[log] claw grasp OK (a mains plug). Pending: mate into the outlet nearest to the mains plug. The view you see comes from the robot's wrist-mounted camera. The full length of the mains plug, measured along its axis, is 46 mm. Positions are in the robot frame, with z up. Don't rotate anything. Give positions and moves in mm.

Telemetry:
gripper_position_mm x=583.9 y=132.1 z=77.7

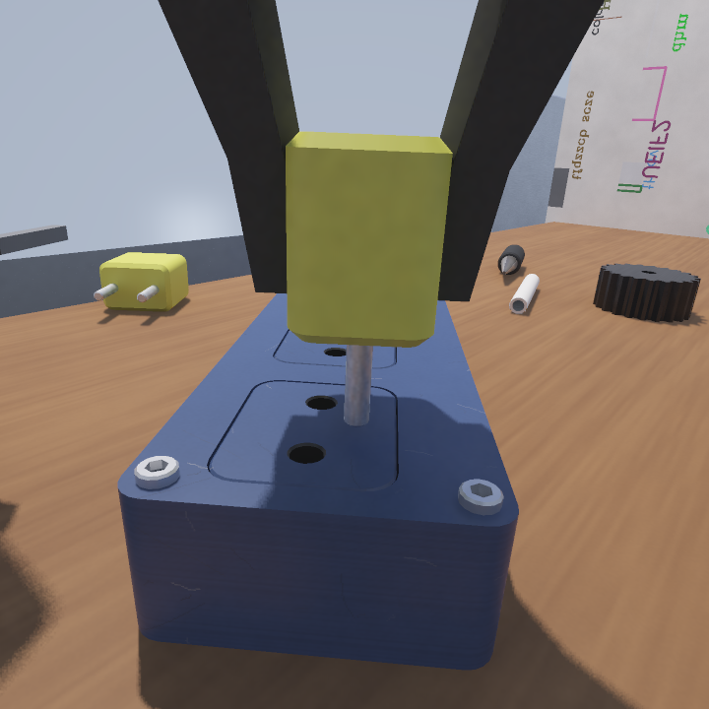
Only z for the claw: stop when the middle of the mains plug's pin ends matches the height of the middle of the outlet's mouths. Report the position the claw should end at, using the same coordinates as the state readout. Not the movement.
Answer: x=583.9 y=132.1 z=74.5
